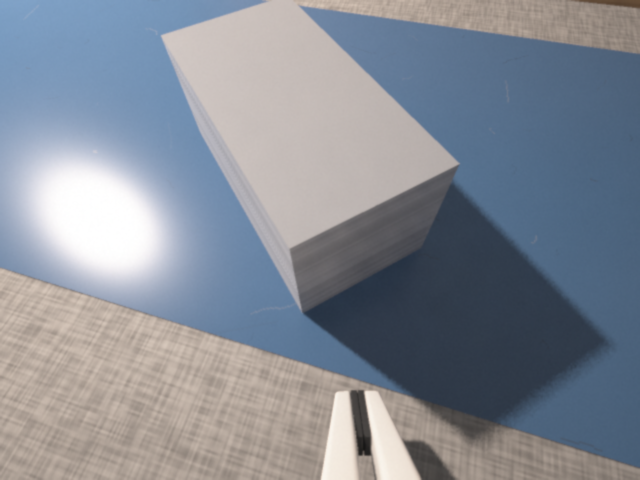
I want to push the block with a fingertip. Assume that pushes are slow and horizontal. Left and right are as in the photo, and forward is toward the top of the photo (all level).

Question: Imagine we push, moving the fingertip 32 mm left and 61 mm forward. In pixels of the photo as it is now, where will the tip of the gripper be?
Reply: [276, 245]

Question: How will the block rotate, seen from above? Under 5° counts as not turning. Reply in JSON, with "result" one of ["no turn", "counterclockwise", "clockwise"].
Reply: {"result": "clockwise"}
